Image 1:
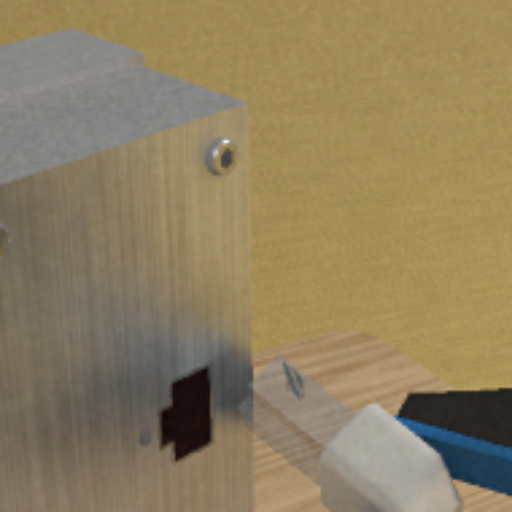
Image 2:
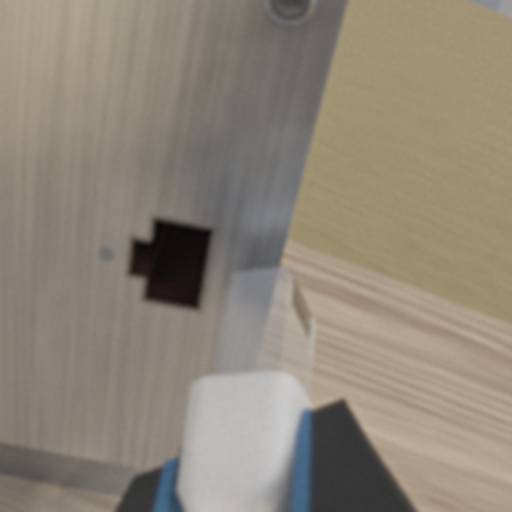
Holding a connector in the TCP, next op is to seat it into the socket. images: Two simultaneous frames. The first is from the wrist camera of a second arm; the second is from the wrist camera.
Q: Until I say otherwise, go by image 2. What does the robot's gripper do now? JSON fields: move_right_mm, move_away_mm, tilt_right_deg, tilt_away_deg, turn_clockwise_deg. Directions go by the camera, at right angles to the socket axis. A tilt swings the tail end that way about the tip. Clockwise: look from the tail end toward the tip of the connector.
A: {"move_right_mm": -12.2, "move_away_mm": -0.1, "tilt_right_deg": -3, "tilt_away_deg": -20, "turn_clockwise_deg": 26}
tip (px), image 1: (266, 388)
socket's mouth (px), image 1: (191, 413)
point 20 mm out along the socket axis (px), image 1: (303, 467)
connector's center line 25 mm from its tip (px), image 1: (400, 497)
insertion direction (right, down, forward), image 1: [-0.81, -0.38, 0.45]
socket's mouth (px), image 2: (177, 265)
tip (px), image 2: (276, 296)
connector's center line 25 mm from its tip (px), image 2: (257, 496)
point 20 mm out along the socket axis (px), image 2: (146, 375)
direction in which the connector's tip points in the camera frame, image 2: [0.06, -0.91, 0.41]
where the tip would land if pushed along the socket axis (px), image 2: (277, 285)
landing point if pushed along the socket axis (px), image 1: (253, 382)
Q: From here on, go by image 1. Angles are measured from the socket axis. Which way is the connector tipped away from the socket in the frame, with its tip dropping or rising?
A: rising
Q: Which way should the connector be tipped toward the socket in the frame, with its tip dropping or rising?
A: dropping
